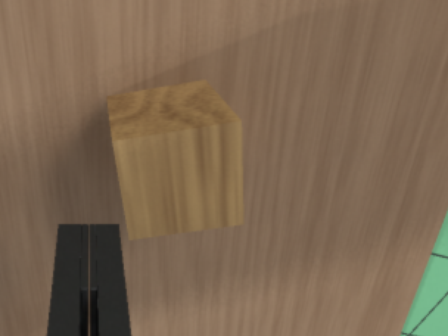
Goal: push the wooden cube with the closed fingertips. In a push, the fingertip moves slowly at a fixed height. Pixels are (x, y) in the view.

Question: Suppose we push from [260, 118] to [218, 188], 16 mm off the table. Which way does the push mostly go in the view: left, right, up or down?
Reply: down

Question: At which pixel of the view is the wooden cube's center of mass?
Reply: [169, 155]

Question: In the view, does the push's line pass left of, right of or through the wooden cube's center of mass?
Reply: Right of it

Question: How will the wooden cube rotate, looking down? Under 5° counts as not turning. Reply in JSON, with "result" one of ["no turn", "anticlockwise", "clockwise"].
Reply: {"result": "clockwise"}
